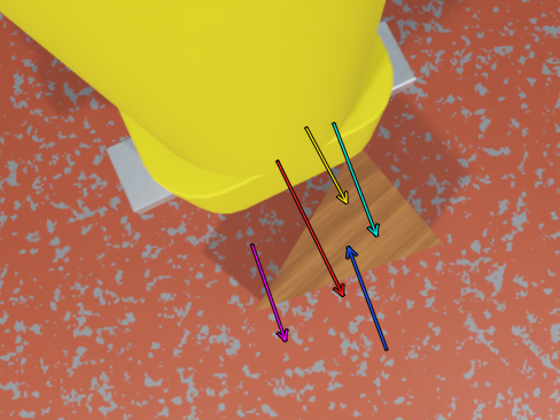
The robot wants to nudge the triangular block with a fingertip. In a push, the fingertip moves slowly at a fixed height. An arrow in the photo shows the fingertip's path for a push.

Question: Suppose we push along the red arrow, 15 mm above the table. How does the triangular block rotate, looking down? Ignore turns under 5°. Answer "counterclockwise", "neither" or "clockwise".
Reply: counterclockwise
